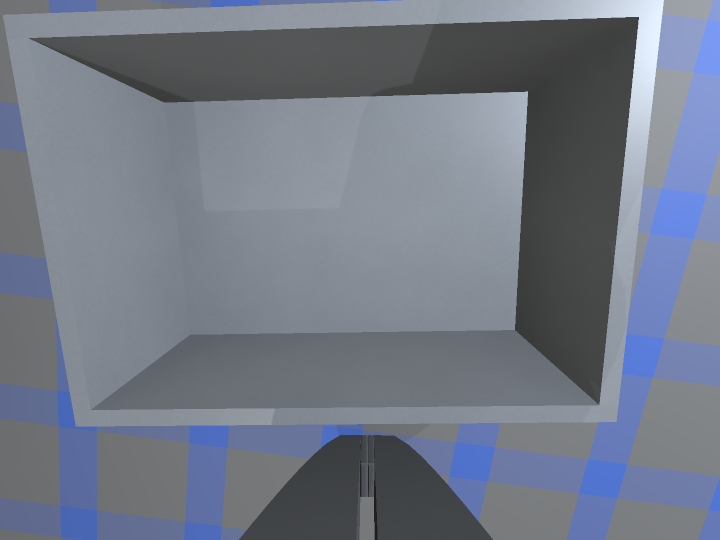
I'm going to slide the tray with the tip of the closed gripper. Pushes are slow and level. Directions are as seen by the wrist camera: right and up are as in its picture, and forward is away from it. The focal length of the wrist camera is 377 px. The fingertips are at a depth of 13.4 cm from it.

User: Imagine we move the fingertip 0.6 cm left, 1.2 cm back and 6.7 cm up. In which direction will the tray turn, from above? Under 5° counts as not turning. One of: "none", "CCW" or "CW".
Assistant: none
